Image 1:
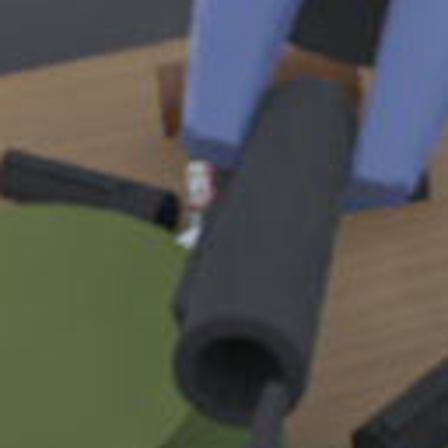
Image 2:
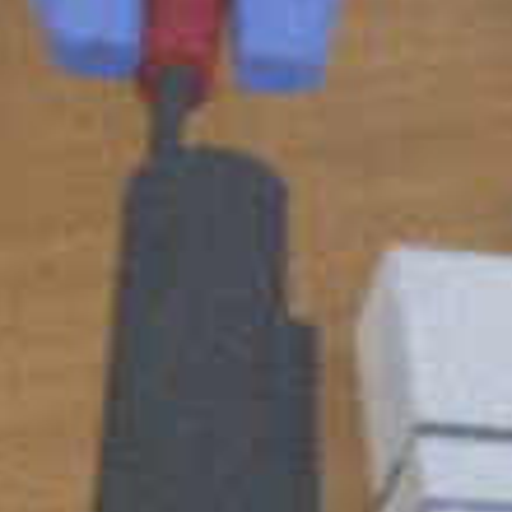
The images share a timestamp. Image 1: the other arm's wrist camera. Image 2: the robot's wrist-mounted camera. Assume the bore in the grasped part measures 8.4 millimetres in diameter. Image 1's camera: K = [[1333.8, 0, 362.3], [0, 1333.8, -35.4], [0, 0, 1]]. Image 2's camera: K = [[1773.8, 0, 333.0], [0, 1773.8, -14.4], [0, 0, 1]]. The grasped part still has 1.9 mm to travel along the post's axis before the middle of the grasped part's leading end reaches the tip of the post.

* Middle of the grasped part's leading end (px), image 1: (238, 374)
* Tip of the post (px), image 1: (276, 391)
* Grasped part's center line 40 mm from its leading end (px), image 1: (298, 154)
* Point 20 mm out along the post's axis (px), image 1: (317, 234)
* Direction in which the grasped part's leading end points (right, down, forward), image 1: [-0.09, 0.36, -0.93]
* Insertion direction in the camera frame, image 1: [-0.15, 0.51, -0.85]
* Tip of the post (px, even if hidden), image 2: (159, 168)
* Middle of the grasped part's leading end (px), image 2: (206, 197)
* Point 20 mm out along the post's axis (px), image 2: (126, 359)
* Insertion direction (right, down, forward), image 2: [0.02, -0.54, 0.84]
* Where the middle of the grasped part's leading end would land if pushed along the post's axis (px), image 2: (208, 181)
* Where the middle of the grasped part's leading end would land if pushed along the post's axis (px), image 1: (234, 391)
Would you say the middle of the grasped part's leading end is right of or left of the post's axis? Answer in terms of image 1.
Left
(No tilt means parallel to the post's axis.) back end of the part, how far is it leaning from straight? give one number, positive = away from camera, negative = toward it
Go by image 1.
+11°
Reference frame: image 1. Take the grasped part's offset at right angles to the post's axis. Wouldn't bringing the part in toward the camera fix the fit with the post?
Yes
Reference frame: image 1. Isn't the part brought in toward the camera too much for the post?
No
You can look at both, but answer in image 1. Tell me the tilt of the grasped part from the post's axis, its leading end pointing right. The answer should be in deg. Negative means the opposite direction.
1
